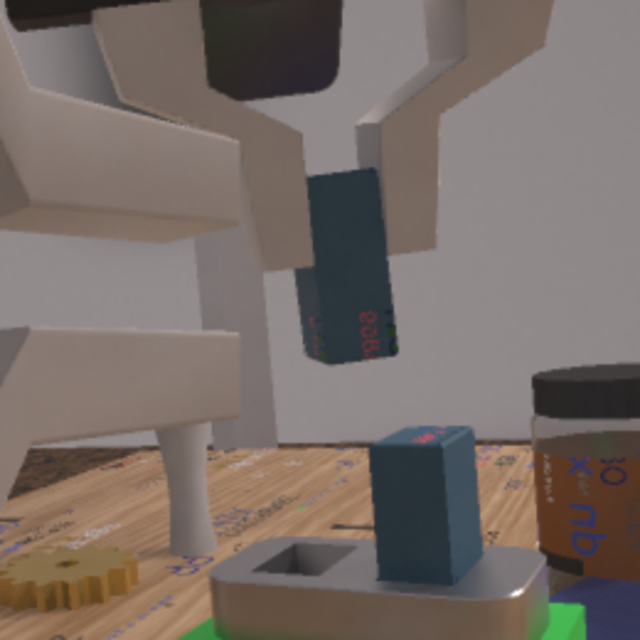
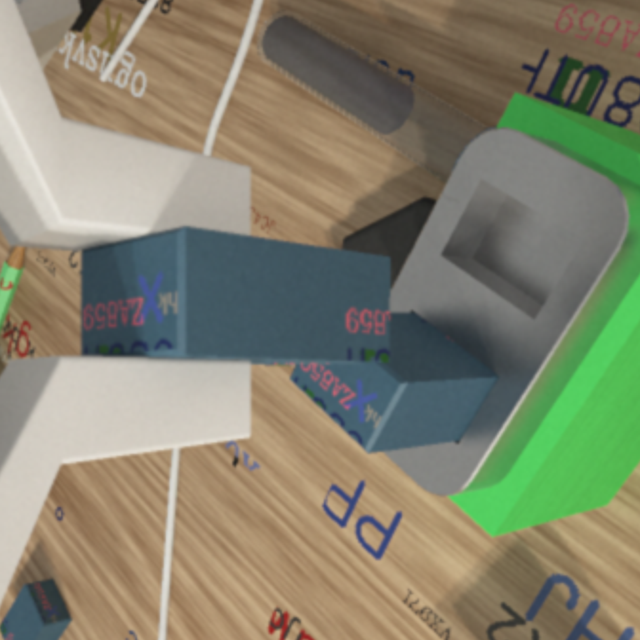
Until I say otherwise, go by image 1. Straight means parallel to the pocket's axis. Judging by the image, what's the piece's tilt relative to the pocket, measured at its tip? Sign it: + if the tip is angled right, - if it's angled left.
2°
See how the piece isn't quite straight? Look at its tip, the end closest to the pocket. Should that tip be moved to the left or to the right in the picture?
Left
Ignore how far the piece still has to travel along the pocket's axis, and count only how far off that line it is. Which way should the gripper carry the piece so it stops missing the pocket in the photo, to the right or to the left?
It should carry it to the left.
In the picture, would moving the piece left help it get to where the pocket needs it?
Yes
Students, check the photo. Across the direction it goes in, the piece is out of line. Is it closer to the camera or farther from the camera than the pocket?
Closer
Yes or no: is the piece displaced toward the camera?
Yes
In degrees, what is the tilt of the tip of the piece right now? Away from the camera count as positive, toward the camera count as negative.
+2°
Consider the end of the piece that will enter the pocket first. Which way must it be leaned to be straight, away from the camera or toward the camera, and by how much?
Toward the camera, 2°
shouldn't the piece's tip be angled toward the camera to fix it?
yes
